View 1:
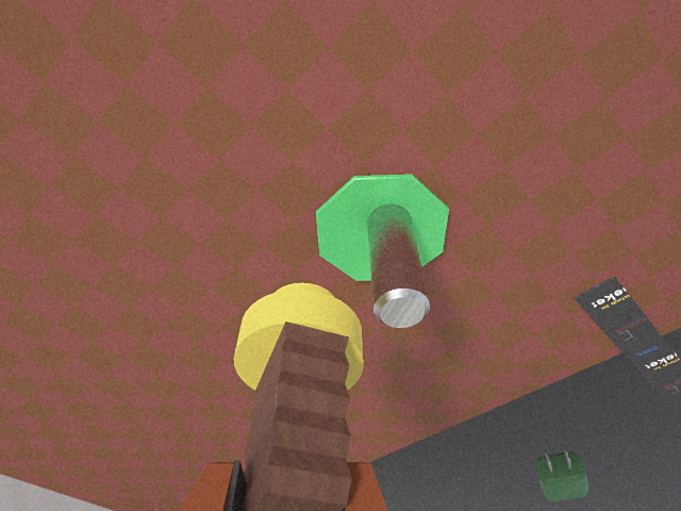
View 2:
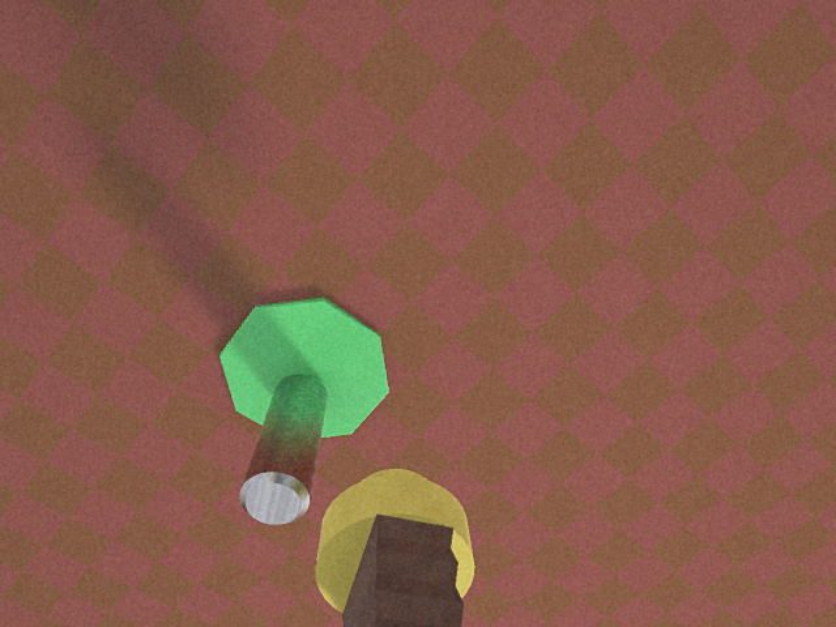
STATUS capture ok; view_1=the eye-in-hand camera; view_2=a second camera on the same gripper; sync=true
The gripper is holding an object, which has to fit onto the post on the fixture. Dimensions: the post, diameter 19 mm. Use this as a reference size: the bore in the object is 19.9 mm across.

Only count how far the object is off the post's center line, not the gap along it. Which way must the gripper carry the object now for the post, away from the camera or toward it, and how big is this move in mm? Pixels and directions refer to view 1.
Away from the camera, 3.9 mm.

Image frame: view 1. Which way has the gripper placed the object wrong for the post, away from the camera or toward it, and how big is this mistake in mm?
Toward the camera, 3.9 mm.
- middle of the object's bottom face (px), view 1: (303,307)
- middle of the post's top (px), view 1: (402,313)
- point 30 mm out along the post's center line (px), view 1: (413,391)
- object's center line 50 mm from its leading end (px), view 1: (291,456)
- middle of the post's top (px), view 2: (273,504)
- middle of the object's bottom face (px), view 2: (394,501)
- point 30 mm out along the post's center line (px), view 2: (248,604)
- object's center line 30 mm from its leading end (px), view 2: (395,599)
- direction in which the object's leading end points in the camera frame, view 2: [-0.05, -0.43, 0.90]
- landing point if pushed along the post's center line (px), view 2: (394,500)
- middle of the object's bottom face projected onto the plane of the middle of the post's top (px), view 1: (303,307)
